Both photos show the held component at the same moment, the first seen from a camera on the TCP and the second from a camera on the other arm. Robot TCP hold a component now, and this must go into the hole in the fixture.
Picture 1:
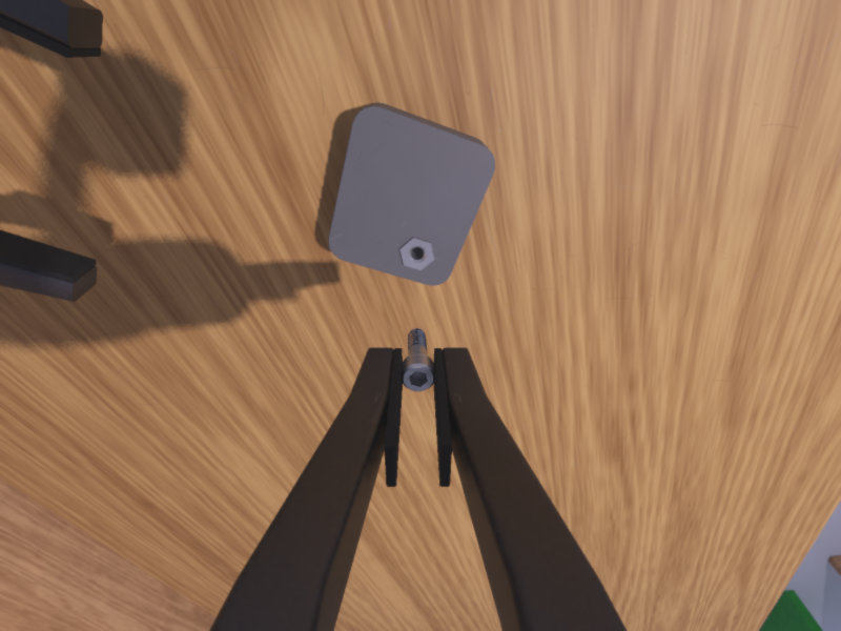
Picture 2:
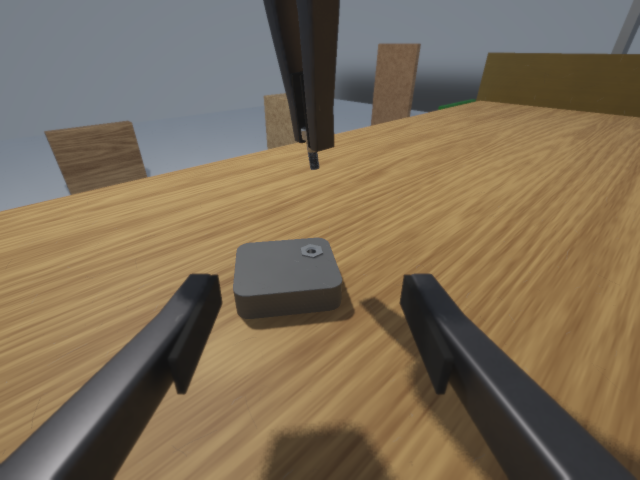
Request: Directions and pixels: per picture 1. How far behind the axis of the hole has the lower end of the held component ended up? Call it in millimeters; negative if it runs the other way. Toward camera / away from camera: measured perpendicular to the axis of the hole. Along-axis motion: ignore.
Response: 2.3
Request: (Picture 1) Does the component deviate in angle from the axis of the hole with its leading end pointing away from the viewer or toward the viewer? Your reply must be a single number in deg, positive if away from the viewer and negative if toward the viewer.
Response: 9
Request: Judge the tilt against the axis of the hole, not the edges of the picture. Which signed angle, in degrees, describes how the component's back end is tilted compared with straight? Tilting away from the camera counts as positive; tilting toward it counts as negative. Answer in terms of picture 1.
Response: -9°
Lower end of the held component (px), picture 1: [416, 335]
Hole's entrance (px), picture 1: [417, 254]
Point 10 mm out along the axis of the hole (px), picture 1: [417, 264]
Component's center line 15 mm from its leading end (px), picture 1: [417, 360]
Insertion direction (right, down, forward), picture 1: [0.00, -0.55, 0.84]
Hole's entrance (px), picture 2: [311, 250]
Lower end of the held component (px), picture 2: [314, 168]
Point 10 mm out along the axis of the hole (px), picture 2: [311, 238]
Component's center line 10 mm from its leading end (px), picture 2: [312, 152]
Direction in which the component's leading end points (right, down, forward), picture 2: [0.15, 0.82, 0.56]
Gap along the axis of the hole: 58.5 mm
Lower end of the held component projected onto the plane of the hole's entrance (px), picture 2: [314, 249]
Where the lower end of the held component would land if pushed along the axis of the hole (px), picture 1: [417, 259]
